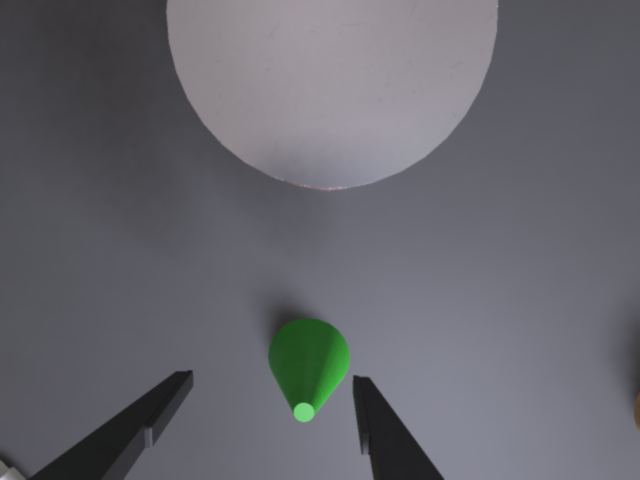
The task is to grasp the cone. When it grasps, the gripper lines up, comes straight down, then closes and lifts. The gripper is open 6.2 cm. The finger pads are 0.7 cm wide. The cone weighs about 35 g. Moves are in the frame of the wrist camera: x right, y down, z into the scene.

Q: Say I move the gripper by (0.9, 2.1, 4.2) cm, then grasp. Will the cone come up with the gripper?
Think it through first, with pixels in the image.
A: Open fingertips: (241, 386) and (363, 390)
Their height above the table: 3.0 cm
Way in: clear.
The fingers overlap it by 2.3 cm from their tips.
Width at the pads: 2.5 cm
Once gripped, the pads press on it about 20° from head-on.
Weight: about 35 g
Center of mass: (307, 371), 0.2 cm horizontally from the middle of where it's gripped
The pads can hold that.
Answer: Yes.

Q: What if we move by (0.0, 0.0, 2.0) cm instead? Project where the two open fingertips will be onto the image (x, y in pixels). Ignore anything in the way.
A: (209, 361) and (348, 365)
